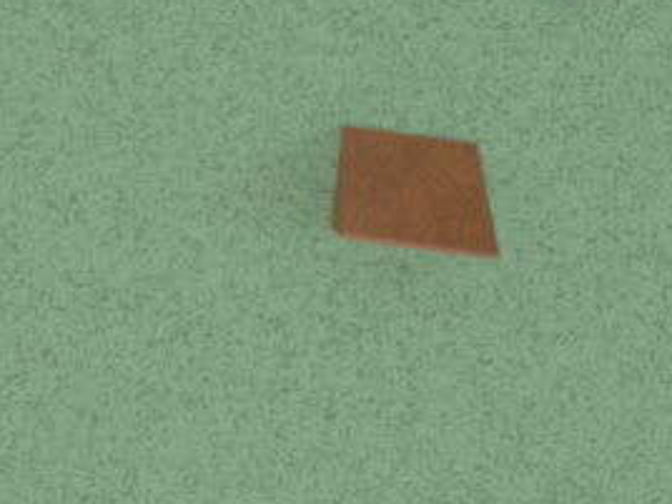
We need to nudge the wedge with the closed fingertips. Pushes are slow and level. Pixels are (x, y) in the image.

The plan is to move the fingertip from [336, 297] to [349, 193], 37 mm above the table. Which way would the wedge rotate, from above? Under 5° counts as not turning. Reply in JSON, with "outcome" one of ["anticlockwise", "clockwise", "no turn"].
{"outcome": "clockwise"}
